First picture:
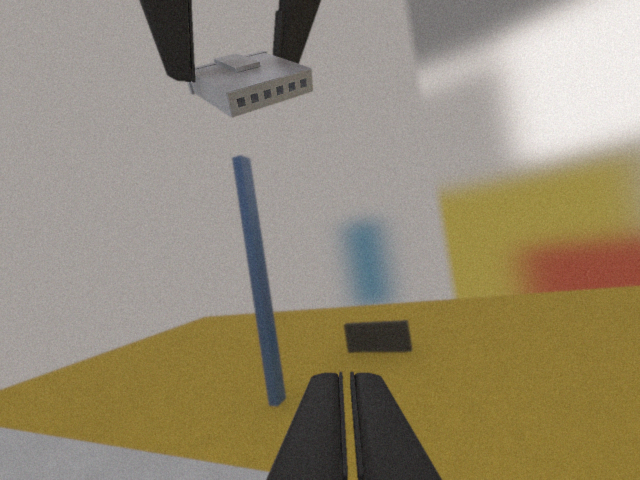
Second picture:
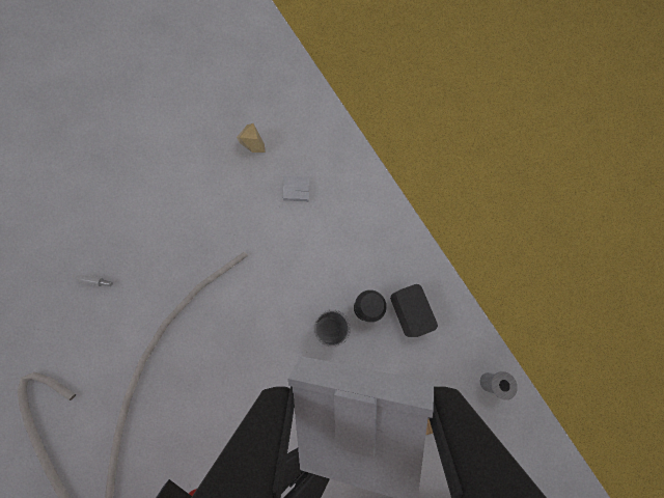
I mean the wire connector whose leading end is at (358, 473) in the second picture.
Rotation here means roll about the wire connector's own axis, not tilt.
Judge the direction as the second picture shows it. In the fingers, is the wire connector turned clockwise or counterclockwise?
Clockwise

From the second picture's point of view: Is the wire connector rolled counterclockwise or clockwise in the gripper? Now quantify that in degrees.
Clockwise, 16°

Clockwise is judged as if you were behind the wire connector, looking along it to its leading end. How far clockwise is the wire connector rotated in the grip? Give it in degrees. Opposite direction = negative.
16

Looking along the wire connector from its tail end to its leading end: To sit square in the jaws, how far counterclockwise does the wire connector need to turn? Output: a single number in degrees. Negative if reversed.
16
